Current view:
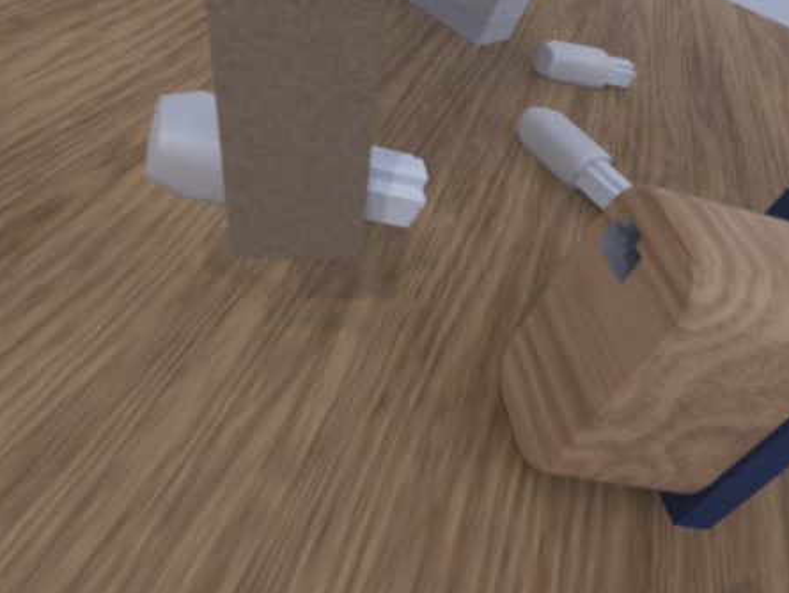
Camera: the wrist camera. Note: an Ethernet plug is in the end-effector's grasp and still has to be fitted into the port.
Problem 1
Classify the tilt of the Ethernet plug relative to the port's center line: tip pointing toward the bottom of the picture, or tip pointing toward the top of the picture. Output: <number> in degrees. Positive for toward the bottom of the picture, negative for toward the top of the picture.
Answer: -1.2
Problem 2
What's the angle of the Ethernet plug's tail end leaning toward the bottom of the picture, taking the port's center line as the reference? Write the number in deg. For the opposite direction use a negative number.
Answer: +1.2
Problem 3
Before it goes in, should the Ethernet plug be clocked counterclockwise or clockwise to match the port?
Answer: counterclockwise
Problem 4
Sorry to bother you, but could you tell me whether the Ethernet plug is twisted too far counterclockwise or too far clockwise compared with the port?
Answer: Clockwise
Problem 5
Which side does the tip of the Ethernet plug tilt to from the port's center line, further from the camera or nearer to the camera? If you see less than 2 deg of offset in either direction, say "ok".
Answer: further
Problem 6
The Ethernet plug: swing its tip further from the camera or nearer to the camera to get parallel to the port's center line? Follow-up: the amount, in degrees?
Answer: 5.6 deg nearer
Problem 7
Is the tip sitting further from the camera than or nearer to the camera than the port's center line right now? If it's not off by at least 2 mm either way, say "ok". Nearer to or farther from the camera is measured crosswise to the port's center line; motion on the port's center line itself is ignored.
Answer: further
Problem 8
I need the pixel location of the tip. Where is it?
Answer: (411, 191)
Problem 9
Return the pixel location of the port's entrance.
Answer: (619, 250)
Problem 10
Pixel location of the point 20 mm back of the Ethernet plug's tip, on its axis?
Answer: (307, 169)
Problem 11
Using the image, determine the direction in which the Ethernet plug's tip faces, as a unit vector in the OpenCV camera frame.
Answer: [0.93, 0.16, 0.32]
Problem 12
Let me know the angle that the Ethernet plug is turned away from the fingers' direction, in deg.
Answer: 69.8
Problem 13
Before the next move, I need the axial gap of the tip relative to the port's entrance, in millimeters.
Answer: 39.4
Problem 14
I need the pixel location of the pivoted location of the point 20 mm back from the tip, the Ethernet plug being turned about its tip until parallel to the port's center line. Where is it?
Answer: (304, 166)
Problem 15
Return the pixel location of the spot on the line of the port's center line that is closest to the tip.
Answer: (421, 204)
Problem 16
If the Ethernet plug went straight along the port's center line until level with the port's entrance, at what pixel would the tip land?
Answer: (602, 236)
